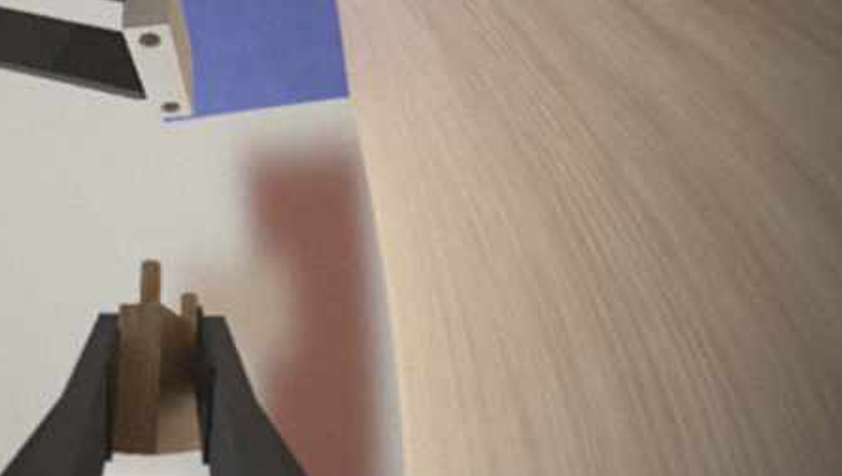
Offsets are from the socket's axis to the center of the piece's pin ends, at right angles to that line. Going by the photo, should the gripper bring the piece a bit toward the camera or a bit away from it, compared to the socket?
A bit toward the camera, 14 mm.
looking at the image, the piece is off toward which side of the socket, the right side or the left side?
the right side
